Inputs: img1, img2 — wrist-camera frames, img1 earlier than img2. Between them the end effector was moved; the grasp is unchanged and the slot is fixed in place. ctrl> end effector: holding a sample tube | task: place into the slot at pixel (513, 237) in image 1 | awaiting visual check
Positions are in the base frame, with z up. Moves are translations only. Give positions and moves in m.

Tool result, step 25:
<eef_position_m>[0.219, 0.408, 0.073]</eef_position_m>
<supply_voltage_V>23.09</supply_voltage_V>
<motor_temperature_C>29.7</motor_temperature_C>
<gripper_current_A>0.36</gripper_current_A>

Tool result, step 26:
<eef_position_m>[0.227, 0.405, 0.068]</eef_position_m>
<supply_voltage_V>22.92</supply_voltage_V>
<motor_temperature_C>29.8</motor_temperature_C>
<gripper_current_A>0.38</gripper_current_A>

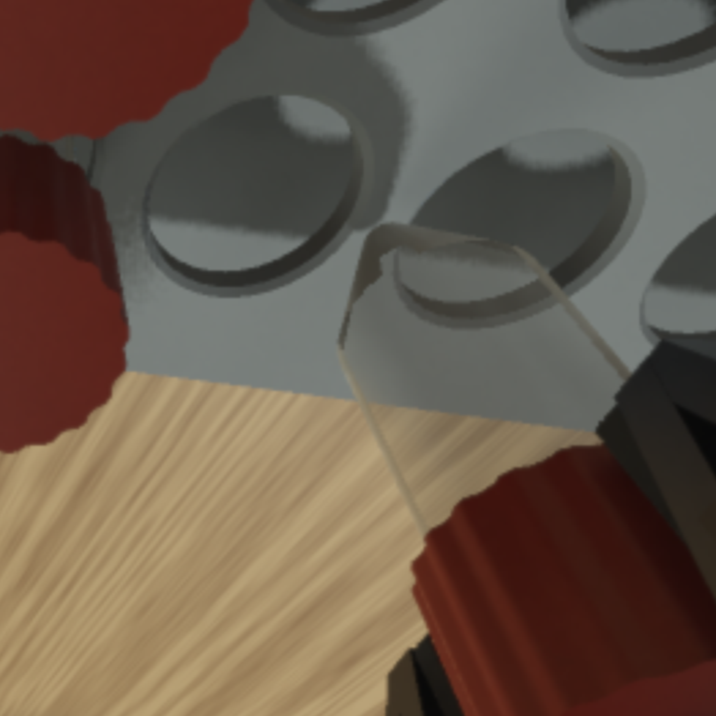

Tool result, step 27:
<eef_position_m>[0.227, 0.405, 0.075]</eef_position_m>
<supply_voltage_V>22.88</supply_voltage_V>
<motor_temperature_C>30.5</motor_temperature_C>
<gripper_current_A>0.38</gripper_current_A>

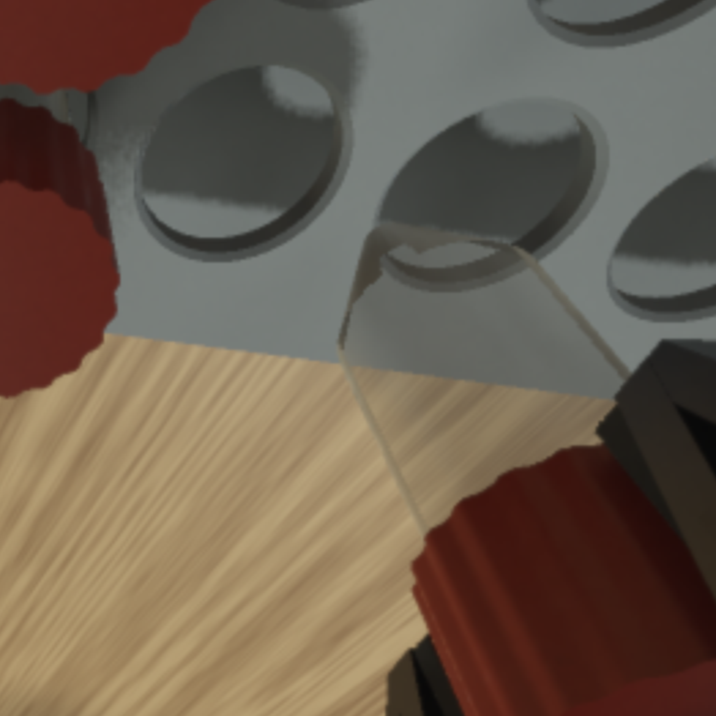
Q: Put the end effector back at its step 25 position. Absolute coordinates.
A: [0.219, 0.408, 0.073]
